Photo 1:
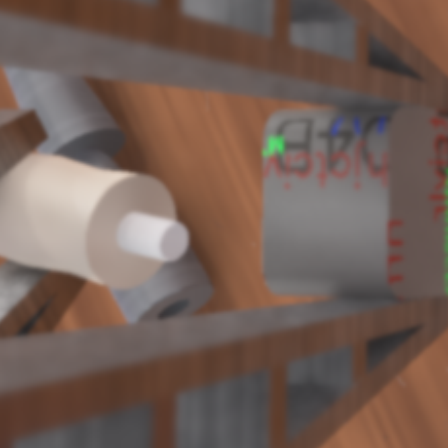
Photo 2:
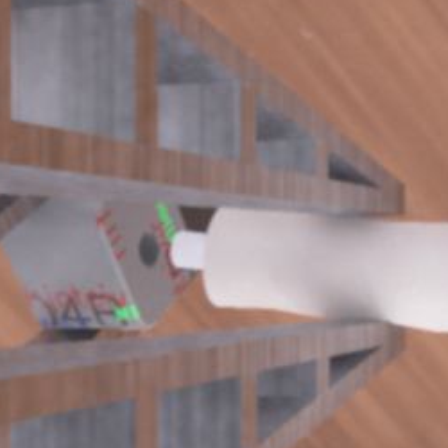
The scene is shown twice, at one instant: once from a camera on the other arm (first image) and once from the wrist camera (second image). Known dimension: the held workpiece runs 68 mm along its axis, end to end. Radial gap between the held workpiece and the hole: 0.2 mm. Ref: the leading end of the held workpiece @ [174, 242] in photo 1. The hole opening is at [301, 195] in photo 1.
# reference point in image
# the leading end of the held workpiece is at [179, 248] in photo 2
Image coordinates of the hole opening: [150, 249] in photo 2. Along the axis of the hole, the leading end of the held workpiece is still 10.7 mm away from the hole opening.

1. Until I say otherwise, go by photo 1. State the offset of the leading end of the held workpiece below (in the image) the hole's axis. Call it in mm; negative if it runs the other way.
5.2
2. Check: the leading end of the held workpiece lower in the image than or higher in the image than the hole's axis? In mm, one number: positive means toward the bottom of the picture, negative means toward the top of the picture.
5.2
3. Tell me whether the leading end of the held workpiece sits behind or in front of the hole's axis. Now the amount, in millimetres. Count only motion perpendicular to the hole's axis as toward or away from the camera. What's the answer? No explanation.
8.1 mm in front
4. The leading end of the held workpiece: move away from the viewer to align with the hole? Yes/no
Yes
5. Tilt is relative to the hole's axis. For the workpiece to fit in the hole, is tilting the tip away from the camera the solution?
Yes
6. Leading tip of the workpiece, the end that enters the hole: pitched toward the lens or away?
Toward the lens
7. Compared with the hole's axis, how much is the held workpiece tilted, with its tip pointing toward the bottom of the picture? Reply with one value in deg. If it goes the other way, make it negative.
10
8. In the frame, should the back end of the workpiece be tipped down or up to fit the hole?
down
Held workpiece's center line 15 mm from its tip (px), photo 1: [75, 218]
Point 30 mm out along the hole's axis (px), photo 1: [94, 195]
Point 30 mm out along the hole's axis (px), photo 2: [355, 245]
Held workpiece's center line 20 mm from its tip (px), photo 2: [333, 265]
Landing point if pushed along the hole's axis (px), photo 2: [105, 249]
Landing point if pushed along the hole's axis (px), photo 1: [254, 243]
